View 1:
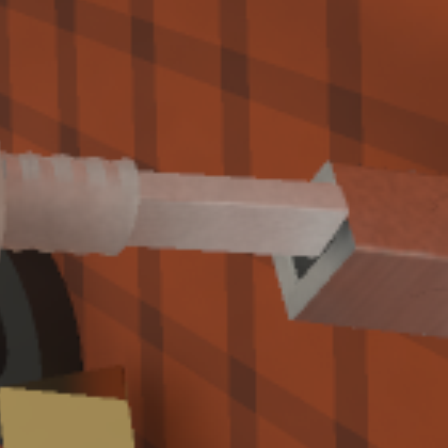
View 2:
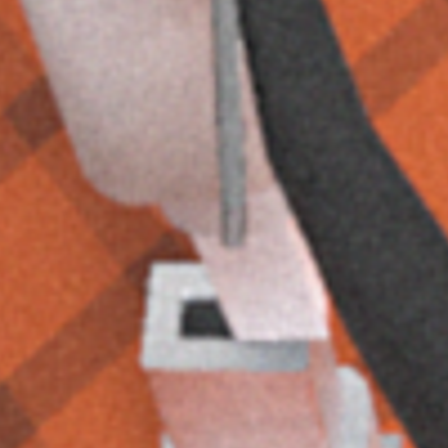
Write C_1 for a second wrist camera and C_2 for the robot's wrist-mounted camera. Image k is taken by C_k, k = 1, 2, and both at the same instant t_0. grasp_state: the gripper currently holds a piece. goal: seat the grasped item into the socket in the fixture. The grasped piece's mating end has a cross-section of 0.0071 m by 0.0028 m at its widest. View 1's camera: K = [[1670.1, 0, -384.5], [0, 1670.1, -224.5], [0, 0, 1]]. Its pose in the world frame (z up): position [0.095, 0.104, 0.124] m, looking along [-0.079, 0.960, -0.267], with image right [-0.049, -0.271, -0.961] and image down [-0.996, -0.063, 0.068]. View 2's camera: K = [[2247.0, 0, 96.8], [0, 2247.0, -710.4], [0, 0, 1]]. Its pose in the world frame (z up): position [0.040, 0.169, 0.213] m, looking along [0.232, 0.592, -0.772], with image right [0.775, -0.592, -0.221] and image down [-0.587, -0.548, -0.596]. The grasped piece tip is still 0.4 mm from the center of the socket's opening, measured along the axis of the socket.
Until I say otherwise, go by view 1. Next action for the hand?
Swing the piece's tail end 3° toward the top of the picture, pivoting on its tip. Move the piece 1.9 mm toward the bottom of the picture and 3.9 mm away from the viewer. Then slide it straight in.
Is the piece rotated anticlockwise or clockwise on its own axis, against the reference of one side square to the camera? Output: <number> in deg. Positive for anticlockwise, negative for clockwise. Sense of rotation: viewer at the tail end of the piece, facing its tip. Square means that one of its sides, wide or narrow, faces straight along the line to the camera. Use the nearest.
34
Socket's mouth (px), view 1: (309, 241)
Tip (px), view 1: (329, 220)
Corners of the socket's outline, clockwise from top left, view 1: (323, 201), (334, 236), (295, 281), (285, 247)
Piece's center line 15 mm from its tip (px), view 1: (151, 209)
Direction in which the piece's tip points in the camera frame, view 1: [1.00, 0.07, 0.05]
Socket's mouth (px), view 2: (228, 316)
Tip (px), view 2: (282, 322)
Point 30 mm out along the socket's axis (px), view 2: (158, 83)
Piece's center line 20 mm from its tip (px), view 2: (224, 177)
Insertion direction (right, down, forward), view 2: [0.19, 0.79, 0.58]
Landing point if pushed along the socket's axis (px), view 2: (283, 324)
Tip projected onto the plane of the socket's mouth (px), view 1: (333, 221)
